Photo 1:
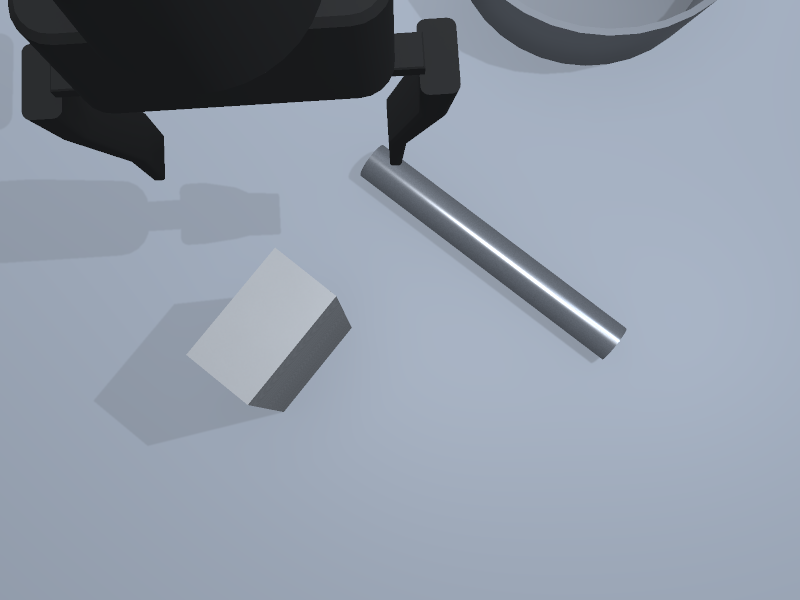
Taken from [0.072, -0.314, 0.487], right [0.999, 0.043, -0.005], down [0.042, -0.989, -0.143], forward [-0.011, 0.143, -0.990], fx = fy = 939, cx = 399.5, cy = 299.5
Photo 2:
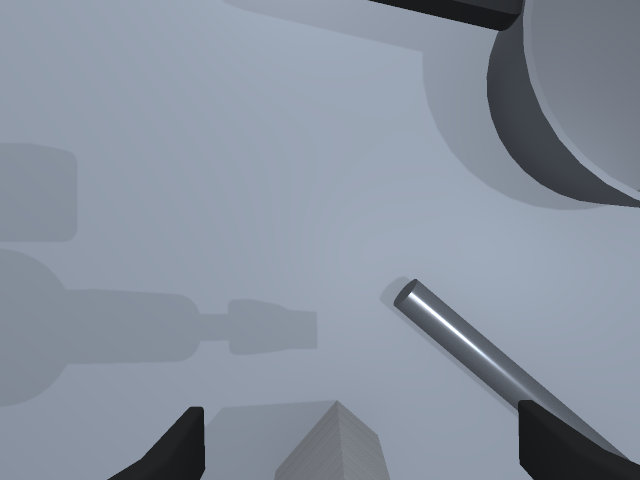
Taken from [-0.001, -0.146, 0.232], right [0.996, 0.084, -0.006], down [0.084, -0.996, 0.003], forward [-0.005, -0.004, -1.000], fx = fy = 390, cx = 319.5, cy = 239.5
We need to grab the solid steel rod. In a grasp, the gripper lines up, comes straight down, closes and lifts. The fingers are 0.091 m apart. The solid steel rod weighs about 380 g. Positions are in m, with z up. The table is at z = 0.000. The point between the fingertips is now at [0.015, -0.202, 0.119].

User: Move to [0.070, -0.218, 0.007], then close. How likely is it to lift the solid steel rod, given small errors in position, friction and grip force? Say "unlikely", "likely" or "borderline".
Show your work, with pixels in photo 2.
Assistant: Open fingertips: [355, 374] and [513, 371]
Their height above the table: 0.007 m
Way in: a finger hits the solid steel rod at [524, 393].
Answer: unlikely
